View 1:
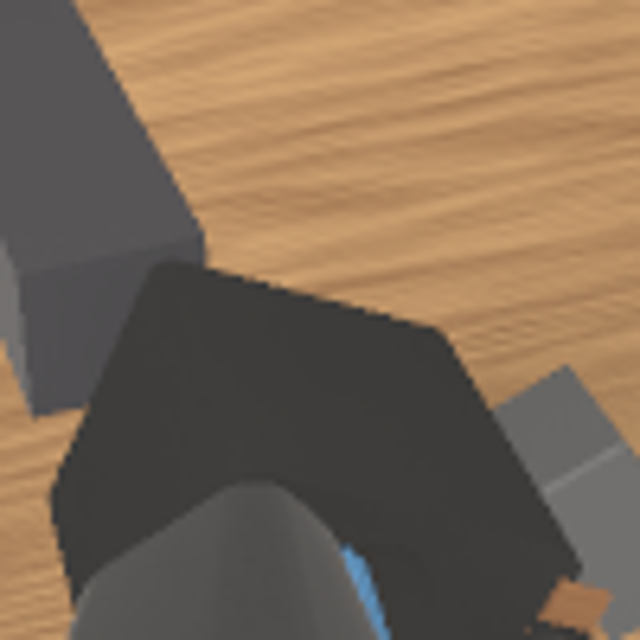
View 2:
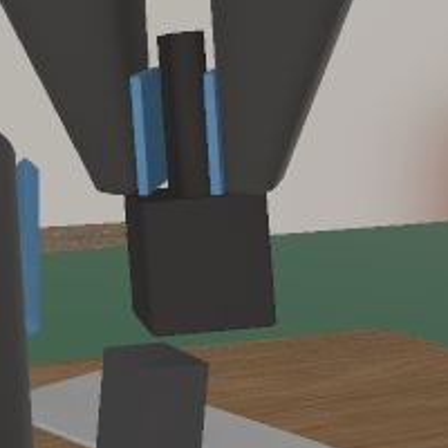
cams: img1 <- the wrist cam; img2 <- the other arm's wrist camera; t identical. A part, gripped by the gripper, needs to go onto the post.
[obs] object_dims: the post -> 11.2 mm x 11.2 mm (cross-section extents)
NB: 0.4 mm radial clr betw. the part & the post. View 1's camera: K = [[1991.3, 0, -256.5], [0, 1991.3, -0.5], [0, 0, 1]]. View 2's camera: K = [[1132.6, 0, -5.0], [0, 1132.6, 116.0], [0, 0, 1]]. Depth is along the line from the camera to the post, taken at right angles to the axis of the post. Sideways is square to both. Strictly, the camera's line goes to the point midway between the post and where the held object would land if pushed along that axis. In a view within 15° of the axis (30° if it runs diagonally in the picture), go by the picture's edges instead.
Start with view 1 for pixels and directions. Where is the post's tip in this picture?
[116, 329]

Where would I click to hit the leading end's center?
[243, 420]

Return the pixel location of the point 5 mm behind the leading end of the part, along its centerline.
[265, 474]

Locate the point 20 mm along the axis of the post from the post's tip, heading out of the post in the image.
[235, 583]

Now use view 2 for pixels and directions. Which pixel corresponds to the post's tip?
[156, 355]

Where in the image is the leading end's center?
[201, 319]

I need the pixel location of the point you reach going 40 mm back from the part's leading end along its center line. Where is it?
[180, 51]

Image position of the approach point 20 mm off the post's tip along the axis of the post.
[167, 223]

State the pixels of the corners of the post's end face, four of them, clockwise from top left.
[104, 347], [163, 341], [209, 363], [148, 369]

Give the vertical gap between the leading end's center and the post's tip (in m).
0.006 m

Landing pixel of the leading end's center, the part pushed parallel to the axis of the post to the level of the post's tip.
[198, 358]

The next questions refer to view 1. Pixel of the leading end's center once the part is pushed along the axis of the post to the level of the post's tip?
[207, 351]

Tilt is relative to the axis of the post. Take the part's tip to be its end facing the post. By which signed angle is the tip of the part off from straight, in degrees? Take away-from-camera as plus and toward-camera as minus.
+9°

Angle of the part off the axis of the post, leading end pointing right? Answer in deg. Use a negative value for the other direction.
4

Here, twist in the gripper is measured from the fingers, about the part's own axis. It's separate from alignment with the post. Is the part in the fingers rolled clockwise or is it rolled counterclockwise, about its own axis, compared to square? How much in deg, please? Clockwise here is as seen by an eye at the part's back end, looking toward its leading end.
counterclockwise, 27°

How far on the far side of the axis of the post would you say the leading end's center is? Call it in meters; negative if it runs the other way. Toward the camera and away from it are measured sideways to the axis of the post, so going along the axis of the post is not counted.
0.005

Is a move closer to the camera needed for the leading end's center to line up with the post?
yes

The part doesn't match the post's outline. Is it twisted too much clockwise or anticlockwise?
clockwise

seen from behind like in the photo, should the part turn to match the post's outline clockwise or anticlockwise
anticlockwise

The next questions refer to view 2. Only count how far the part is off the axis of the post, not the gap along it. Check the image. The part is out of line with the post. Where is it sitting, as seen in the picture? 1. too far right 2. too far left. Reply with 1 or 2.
1

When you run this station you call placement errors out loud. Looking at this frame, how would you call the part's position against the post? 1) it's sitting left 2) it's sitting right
2
